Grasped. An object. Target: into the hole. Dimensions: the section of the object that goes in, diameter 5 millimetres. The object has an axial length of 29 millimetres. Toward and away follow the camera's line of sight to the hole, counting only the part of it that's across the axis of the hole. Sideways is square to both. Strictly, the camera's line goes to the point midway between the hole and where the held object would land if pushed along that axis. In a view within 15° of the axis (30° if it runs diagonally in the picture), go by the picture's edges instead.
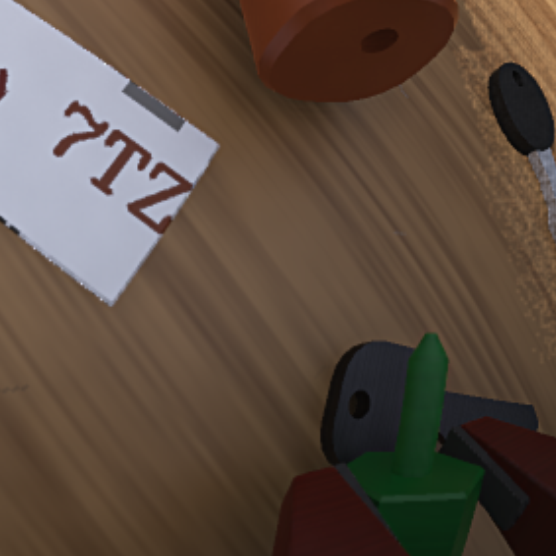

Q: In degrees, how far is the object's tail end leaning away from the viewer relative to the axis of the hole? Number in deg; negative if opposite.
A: 4
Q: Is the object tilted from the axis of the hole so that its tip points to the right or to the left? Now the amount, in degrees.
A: 11° right
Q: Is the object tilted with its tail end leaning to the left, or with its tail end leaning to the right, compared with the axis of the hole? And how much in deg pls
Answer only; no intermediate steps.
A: 11° left
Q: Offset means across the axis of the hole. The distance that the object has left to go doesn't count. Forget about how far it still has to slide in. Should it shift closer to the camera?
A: Yes
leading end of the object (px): [431, 333]
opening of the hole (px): [379, 41]
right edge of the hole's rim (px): [398, 34]
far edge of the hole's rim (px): [382, 50]
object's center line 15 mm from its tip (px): [413, 460]
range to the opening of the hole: 7.5 cm
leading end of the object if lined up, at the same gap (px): [445, 330]
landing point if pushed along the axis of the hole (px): [369, 51]
